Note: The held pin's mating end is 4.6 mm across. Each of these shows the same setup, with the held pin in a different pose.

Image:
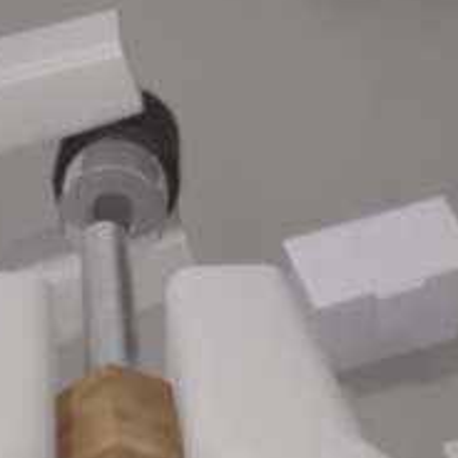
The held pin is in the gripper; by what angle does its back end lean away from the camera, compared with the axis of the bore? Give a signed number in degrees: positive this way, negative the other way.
+3

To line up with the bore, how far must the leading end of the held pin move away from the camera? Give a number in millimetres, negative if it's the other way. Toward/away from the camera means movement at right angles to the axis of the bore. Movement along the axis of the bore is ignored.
+9.0
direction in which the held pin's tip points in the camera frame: [-0.02, -0.52, 0.86]
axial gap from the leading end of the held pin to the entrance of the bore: 25.5 mm

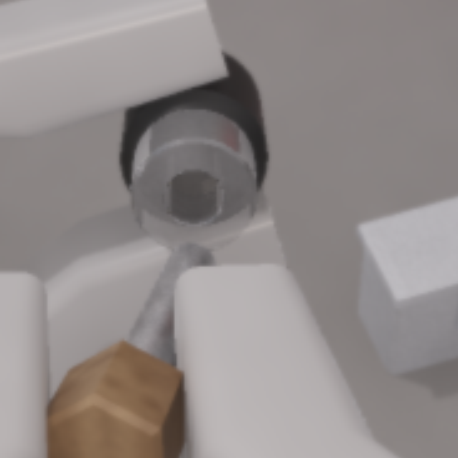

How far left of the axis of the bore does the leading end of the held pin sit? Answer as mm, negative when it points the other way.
+0.1

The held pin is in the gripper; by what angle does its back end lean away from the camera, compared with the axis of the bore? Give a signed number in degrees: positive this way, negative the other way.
-5

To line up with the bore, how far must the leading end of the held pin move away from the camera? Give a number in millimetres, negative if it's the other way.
-3.2
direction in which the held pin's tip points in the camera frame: [0.25, -0.40, 0.88]
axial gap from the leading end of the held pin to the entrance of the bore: 7.6 mm

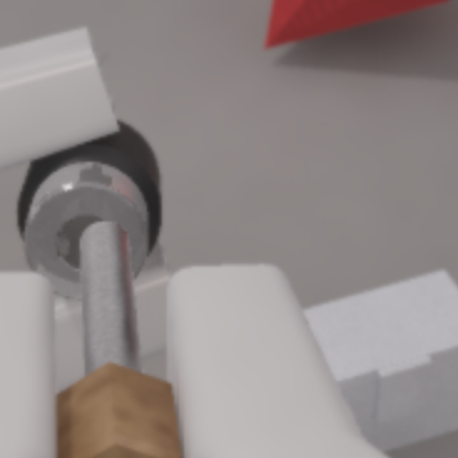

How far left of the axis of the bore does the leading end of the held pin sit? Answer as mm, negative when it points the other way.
-1.8

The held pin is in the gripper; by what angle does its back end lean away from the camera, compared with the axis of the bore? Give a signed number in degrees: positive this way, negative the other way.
+10

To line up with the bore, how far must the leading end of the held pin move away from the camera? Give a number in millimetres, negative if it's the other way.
+2.7
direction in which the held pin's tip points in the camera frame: [-0.02, -0.52, 0.86]
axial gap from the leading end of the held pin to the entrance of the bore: 6.7 mm

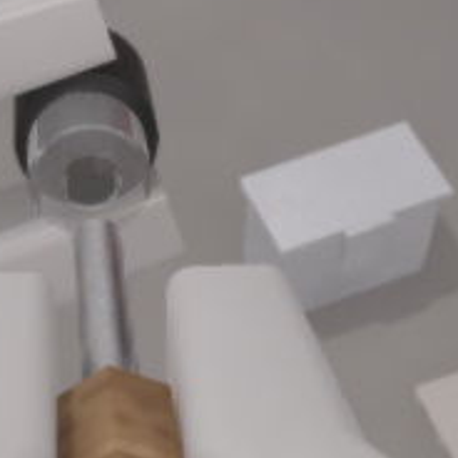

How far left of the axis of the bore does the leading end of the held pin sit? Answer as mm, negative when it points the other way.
-0.1

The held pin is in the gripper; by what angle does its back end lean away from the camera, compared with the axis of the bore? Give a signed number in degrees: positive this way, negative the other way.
0

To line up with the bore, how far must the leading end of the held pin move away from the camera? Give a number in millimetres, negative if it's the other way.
-0.3
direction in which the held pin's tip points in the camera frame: [-0.04, -0.53, 0.85]
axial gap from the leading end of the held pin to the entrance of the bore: 10.4 mm

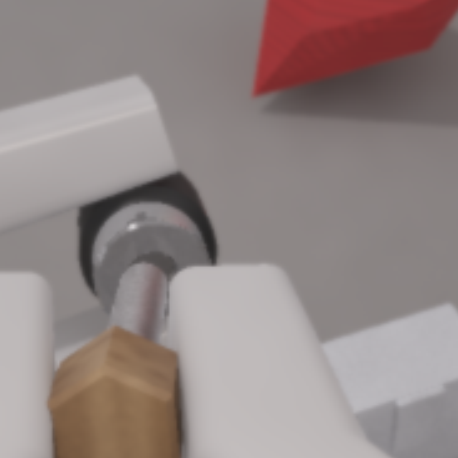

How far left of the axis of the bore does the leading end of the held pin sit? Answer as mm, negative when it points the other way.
+1.0

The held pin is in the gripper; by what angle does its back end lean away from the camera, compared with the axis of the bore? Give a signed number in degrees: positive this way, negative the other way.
-2

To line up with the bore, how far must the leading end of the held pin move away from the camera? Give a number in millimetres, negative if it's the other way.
+3.2
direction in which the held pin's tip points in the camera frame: [0.10, -0.29, 0.95]
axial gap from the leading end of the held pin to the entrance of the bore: 11.3 mm

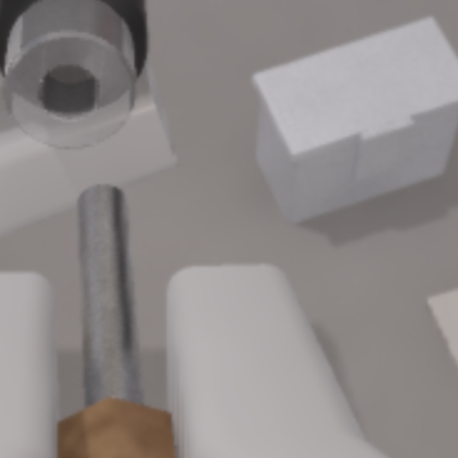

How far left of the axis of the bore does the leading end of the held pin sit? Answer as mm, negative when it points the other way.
-2.9

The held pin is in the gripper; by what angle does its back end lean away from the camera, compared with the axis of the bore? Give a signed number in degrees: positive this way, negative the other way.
+7

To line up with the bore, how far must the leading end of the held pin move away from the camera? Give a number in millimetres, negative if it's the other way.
-6.0
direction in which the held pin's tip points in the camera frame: [-0.03, -0.71, 0.70]
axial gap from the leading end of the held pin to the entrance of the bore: 8.7 mm

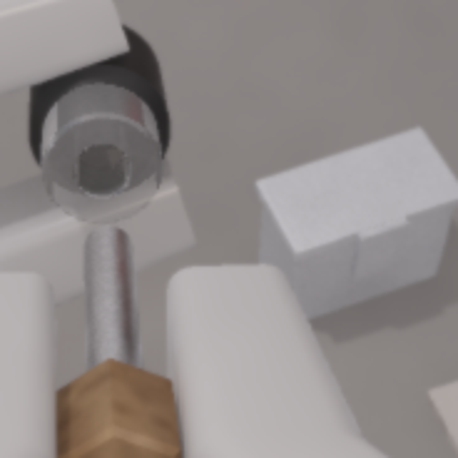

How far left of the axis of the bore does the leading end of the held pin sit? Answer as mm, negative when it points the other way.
0.0

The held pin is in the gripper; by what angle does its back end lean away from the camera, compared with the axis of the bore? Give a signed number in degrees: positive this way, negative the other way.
-2

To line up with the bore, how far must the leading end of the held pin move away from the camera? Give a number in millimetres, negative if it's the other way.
-1.4
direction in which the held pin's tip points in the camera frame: [-0.01, -0.49, 0.87]
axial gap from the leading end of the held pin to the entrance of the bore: 12.9 mm
